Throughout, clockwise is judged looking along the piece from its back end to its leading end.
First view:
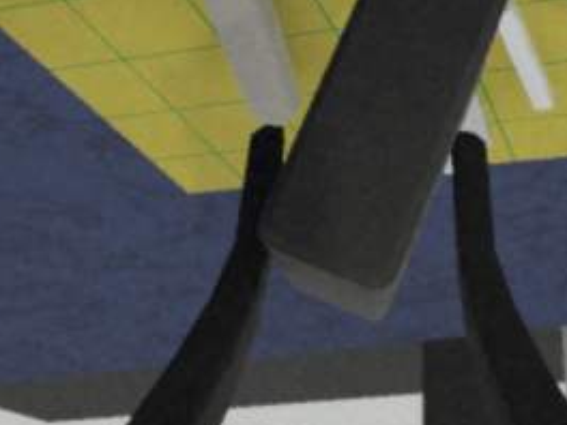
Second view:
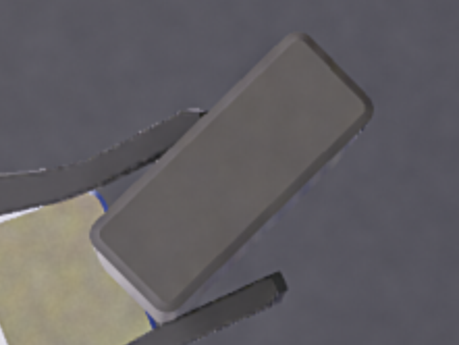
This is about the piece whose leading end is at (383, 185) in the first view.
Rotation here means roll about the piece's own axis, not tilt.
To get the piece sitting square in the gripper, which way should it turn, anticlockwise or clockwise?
anticlockwise
